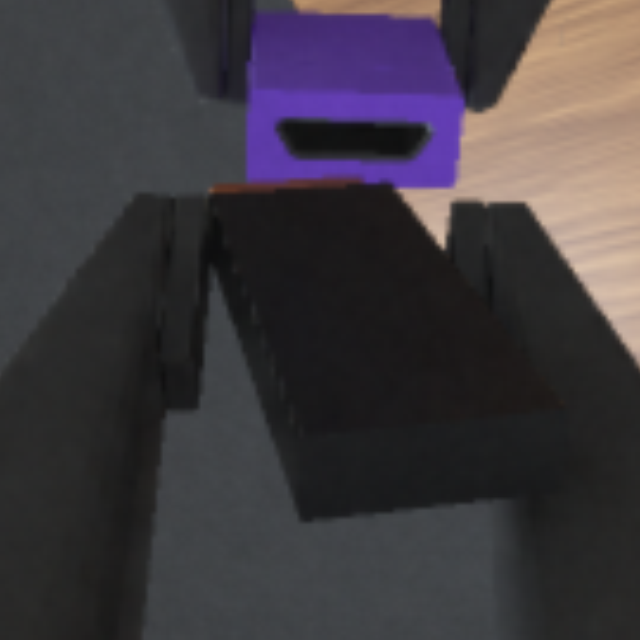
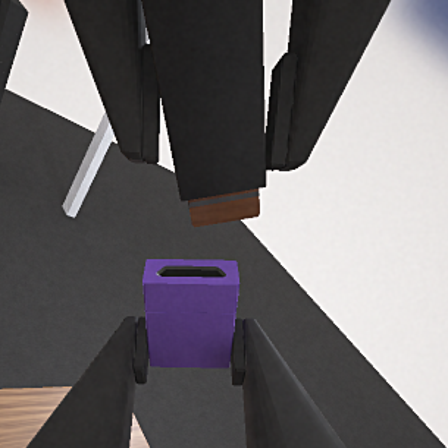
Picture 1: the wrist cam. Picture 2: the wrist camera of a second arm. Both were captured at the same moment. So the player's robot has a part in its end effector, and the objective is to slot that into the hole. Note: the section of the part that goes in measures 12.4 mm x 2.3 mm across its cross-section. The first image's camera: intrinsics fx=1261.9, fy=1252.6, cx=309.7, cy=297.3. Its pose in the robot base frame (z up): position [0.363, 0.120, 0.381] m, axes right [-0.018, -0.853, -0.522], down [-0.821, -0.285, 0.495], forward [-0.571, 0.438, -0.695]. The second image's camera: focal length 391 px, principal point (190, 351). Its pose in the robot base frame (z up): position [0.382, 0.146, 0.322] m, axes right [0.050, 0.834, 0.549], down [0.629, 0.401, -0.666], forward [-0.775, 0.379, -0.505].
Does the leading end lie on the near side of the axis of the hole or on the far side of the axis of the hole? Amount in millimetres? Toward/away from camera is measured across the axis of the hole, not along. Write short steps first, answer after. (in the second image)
The second image: leading end at (225, 219), hole at (191, 271)
The first image: leading end at (286, 192), hole at (354, 140)
Let g be the gap along the axis, d the offset away from the second image's camera, and s the offset to the right in the second image
s ≈ 6.1 mm
In the second image it looks 9.5 mm out along the axis: 0.84 g + 0.54 d - 0.02 s = 9.5
In the first image it looks 3.4 mm out along the axis: 0.38 g + 0.9 d - 0.21 s = 3.4
Solving: g = 11.1 mm, d = 0.5 mm
=> far side, 0.5 mm
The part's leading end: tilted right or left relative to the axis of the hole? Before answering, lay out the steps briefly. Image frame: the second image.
Leading end at (225, 219)
20 mm back along its center line: (212, 95)
If it were straight, that would be at (236, 90)
The difference has a component of 23.8 px left
At about 6.81 px/mm, that's 23.8 / 6.81 = 3.5 mm
Its tail end leans asin(3.5 / 20) = 10° that way, so its leading end points right
=> right
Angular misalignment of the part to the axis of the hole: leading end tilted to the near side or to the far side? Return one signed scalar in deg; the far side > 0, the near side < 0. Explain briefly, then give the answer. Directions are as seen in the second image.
If it were straight, the part would be seen about 65° from end-on
It's seen about 60° from end-on
Its tail end leans 65 - 60 = 5° to the near side, so its leading end points to the far side
=> +5
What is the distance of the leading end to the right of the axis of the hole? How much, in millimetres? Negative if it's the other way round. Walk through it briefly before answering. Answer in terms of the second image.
Leading end at (225, 219), hole at (191, 271)
Gap along the axis ≈ 11.2 mm
Pushed straight in, it lands at (221, 271)
Its miss has a component of 30.0 px right
Scale that way ≈ 4.91 px/mm
Offset = 30.0 / 4.91 = 6.1 mm
=> +6.1
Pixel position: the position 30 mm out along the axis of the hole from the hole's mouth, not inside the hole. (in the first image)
(377, 305)
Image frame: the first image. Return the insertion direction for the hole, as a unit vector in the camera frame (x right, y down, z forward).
[-0.02, -0.49, 0.87]
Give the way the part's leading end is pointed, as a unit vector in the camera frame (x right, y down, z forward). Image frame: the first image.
[-0.20, -0.42, 0.88]
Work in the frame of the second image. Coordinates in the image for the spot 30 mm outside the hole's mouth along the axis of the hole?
(194, 100)
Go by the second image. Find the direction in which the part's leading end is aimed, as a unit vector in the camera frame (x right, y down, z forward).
[0.17, 0.65, 0.74]
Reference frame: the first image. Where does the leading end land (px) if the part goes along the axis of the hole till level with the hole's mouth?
(285, 140)
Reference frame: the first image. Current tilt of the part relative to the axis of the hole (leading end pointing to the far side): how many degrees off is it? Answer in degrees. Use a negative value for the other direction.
+3
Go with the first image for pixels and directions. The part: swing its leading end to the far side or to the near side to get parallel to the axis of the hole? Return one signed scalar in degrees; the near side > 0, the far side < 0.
+3
